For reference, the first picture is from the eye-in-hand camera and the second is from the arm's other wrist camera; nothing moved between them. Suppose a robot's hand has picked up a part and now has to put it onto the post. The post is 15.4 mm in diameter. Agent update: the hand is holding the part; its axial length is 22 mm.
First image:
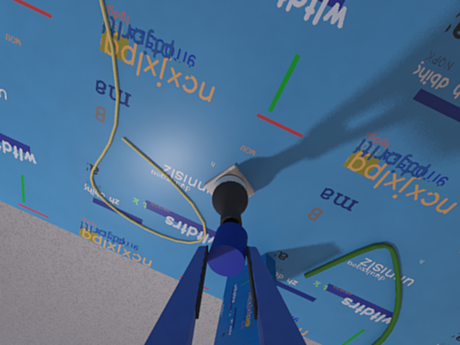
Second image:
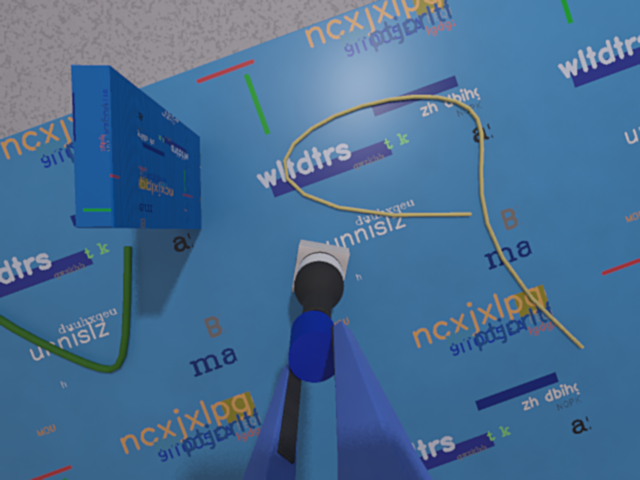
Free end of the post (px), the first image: [231, 225]
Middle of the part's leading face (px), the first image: [231, 236]
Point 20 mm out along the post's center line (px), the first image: [231, 243]
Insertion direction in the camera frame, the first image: [-0.02, -0.29, 0.96]
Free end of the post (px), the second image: [316, 322]
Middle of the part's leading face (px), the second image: [313, 332]
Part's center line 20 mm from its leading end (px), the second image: [315, 354]
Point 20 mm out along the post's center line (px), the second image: [314, 346]
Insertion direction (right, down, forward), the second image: [0.03, -0.25, 0.97]
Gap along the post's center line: 10 mm
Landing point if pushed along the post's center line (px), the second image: [314, 320]
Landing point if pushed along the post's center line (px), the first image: [231, 227]
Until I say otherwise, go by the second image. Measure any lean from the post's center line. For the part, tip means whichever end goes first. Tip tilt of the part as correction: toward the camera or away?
As correction, the tip should be tilted 8° toward the camera.
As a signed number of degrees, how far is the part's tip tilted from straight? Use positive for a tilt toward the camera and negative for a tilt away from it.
-8°
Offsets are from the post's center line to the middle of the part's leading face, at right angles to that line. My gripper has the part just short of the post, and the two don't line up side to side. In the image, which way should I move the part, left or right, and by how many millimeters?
Right, 1 mm
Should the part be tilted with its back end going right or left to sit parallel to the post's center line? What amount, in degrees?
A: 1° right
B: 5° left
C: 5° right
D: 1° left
B
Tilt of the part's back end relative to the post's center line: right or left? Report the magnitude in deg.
Right, 5°
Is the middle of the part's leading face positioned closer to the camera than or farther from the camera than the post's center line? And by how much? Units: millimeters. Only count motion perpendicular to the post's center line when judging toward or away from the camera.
Closer, 1 mm
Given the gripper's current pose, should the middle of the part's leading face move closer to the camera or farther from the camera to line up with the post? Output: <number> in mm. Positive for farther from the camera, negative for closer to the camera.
1
